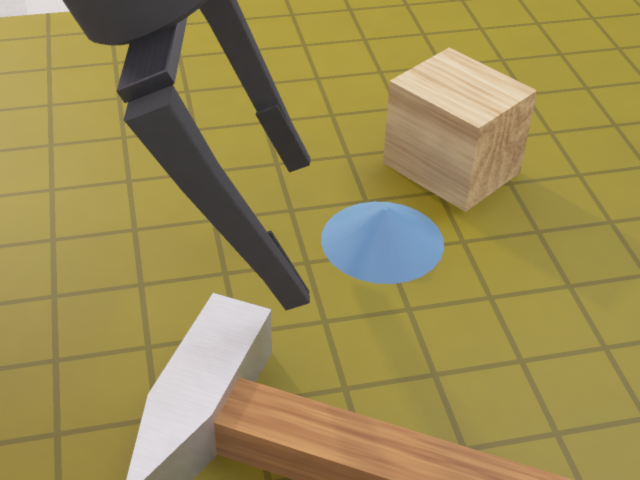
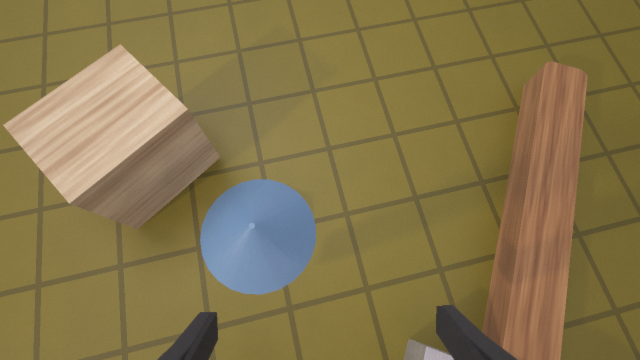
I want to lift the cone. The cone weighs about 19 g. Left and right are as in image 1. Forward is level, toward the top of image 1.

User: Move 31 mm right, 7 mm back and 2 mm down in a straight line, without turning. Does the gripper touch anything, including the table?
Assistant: No.
